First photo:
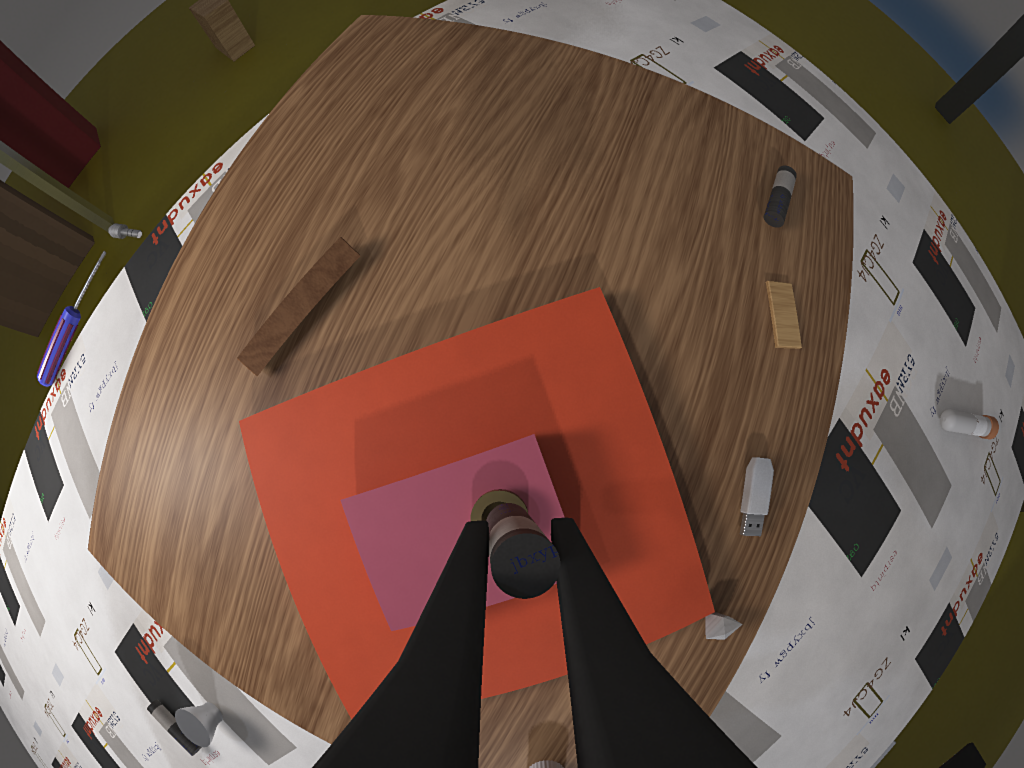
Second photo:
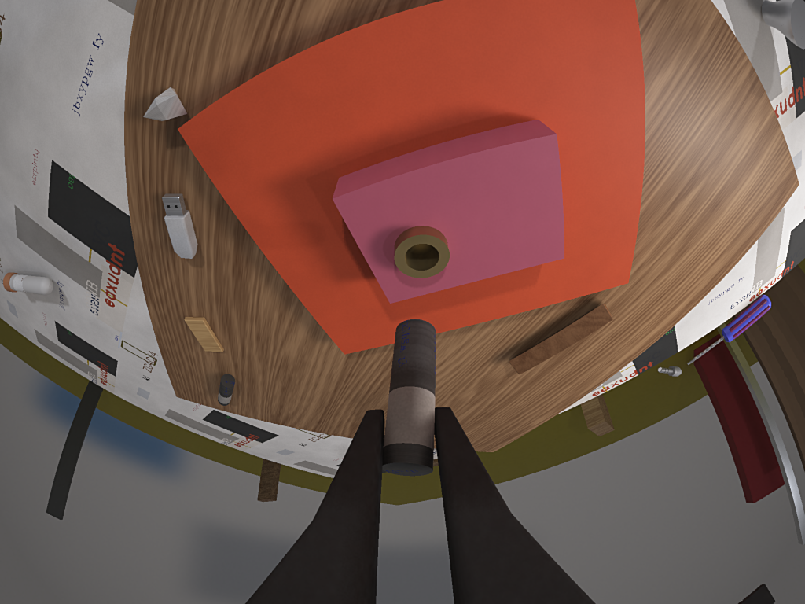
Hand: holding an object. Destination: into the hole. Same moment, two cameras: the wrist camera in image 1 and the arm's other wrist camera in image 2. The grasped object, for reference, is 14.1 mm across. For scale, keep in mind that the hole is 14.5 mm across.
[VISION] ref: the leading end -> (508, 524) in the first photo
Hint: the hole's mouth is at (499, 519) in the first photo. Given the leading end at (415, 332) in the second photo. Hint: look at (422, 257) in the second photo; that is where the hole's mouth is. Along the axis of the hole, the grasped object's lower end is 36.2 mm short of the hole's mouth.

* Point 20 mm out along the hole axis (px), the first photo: (497, 528)
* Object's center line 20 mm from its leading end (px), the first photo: (513, 538)
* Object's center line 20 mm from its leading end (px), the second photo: (412, 381)
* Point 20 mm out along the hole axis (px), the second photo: (425, 291)
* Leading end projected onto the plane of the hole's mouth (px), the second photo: (411, 265)
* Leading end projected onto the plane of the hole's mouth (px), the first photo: (510, 509)
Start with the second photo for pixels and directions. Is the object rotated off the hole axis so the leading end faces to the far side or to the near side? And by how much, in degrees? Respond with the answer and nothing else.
0.7 degrees to the far side
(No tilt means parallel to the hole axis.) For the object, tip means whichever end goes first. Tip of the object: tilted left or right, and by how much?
Right by 5.3°
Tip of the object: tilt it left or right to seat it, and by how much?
Left by 5.3°
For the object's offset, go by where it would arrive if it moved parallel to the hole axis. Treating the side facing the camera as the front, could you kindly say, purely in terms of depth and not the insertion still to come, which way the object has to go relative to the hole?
Toward the front
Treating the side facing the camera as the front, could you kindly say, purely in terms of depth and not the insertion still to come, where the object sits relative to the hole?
Behind it
